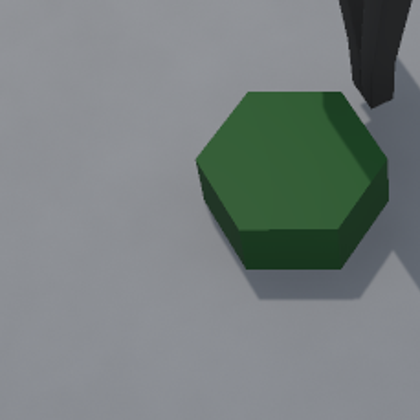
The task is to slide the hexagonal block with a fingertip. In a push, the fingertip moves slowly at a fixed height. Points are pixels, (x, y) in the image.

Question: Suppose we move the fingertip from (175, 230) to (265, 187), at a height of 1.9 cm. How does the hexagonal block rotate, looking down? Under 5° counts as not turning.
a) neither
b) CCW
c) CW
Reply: a
